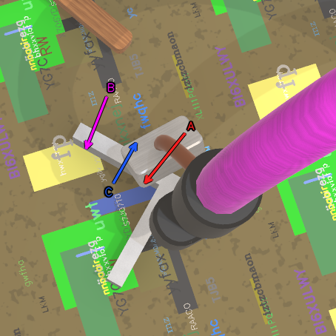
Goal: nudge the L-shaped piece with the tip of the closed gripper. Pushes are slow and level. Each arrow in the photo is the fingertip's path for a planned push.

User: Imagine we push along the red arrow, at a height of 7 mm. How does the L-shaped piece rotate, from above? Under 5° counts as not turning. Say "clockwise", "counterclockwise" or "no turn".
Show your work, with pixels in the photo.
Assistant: The push goes from [184, 133] to [145, 182].
In the photo, it goes mostly down.
The center of mass is at [132, 196].
The push's line passes through the center of mass.
Pushing down, through the center of mass, slides it with almost no turn.
Answer: no turn
